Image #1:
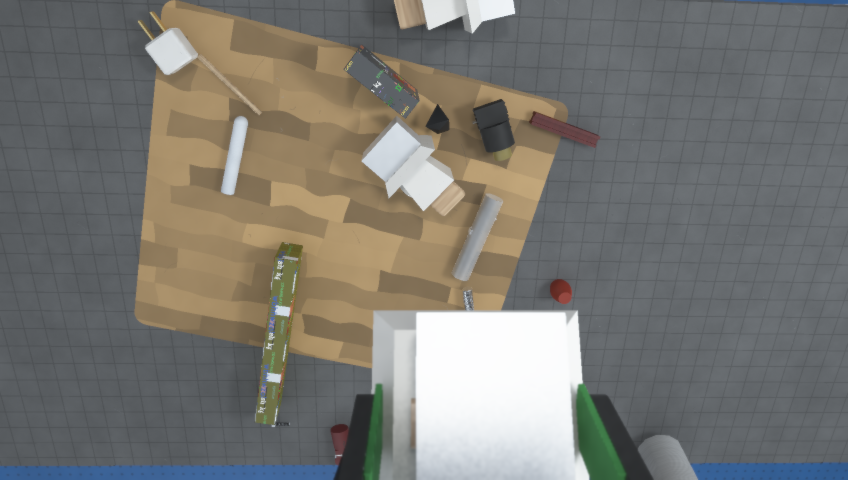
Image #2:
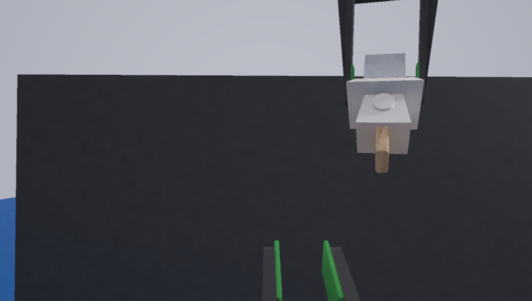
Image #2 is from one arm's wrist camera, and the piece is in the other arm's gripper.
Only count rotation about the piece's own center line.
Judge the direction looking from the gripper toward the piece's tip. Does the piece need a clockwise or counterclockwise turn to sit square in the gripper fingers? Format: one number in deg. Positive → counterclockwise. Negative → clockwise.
0.0
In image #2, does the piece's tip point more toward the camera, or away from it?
toward
